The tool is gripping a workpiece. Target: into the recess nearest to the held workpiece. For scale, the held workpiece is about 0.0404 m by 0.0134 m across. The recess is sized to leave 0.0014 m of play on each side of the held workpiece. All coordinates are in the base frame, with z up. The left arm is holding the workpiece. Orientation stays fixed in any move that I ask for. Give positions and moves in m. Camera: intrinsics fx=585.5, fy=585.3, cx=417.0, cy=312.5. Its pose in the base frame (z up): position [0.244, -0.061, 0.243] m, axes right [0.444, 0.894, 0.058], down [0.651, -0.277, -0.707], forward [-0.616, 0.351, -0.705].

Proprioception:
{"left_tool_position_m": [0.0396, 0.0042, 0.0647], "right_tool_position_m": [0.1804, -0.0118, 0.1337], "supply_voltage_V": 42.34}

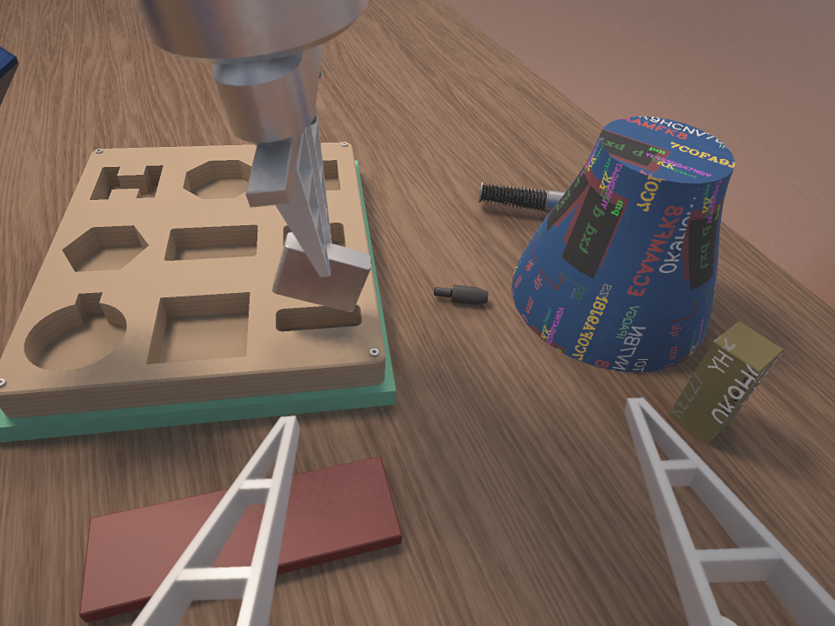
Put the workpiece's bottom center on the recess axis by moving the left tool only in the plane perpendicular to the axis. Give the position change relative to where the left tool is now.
[0.0004, 0.0014, 0.0000]
